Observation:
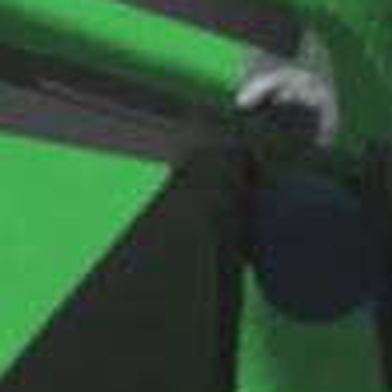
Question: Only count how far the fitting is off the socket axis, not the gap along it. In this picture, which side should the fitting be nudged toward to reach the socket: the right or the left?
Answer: It should be nudged toward the right.

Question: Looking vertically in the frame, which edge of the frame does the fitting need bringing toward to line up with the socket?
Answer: The bottom edge

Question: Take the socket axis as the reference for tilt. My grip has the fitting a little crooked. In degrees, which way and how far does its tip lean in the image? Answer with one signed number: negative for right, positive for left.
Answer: 9.4°
